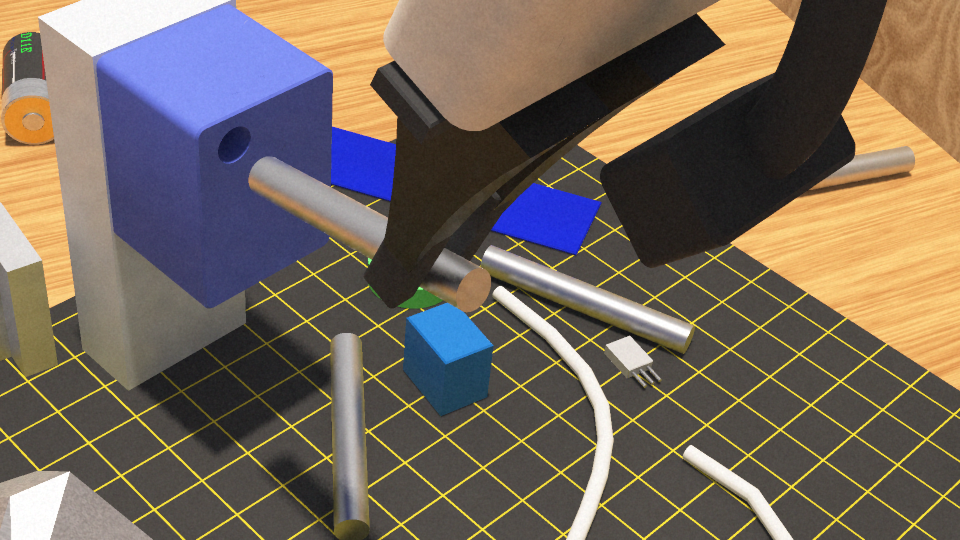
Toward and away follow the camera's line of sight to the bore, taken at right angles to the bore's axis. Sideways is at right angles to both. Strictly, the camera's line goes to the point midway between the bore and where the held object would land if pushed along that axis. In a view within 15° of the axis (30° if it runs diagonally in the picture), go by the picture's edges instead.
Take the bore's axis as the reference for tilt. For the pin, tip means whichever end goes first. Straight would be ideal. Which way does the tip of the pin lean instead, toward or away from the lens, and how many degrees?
Away from the lens, 11.2°
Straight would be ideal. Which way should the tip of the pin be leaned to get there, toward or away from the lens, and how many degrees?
Toward the lens, 11.2°
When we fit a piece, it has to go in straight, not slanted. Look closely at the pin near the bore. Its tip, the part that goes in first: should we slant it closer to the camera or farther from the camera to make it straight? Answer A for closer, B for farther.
A
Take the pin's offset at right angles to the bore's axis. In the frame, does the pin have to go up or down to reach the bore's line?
It has to go up in the frame.
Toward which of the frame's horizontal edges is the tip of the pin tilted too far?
Toward the bottom edge
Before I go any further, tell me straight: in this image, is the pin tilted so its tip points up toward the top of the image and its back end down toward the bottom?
No
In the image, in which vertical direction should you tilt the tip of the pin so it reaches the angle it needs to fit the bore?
Up
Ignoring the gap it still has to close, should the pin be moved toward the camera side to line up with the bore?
No
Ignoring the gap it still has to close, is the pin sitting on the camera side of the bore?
Yes
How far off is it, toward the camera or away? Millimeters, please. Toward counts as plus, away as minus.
+1.5 mm
